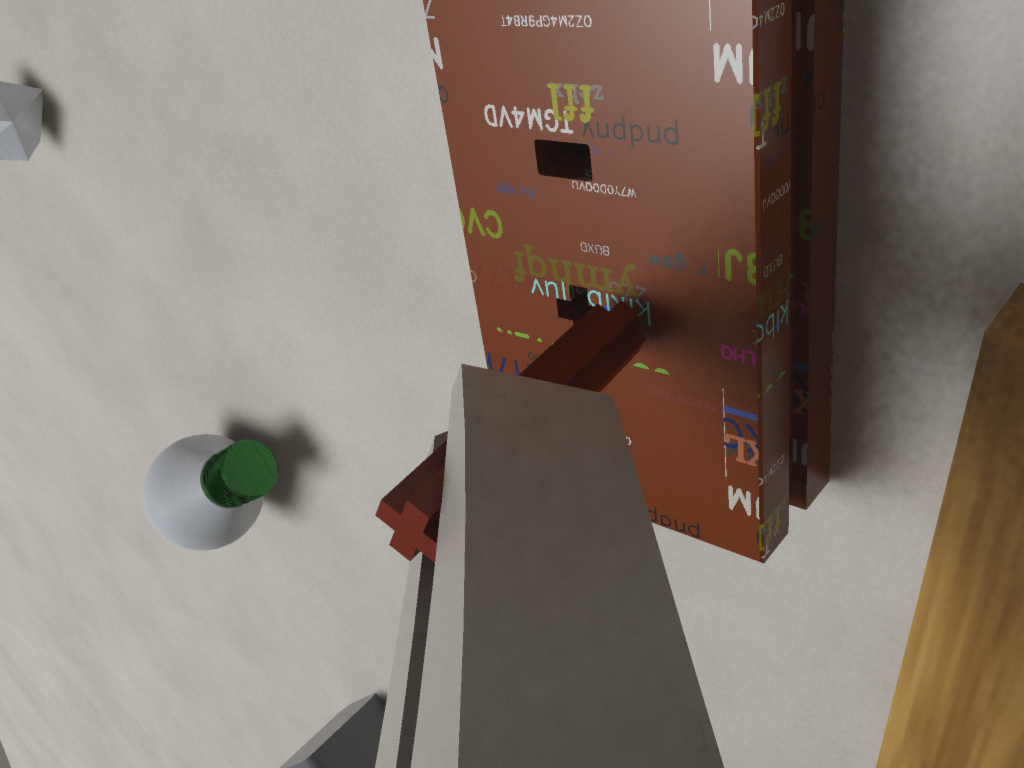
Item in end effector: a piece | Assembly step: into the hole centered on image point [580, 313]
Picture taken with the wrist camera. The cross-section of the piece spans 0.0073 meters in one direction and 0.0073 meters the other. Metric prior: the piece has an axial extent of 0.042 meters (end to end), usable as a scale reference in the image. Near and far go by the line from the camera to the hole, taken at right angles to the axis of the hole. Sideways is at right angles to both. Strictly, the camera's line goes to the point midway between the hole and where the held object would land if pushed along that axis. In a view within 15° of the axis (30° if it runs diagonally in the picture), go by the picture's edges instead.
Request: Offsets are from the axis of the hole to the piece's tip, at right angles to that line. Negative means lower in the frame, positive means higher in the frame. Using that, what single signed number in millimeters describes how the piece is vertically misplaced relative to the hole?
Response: -4 mm
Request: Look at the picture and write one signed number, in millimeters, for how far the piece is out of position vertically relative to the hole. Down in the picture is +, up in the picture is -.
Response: +4 mm
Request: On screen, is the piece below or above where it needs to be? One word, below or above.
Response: below
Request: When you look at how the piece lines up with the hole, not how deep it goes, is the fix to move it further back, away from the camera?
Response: Yes
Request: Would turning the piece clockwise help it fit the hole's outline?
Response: No.
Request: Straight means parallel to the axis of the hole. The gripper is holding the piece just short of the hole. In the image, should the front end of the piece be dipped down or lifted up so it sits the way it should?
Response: down
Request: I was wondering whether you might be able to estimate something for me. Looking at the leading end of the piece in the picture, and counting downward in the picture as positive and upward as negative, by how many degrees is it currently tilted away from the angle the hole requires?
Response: -3.8°
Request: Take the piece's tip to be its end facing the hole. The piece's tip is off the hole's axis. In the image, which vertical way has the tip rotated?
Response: Up
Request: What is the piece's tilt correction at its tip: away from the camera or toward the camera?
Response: The tip needs 5.4° toward the camera.
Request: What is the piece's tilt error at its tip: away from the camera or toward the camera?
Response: The tip is off by 5.4° away from the camera.
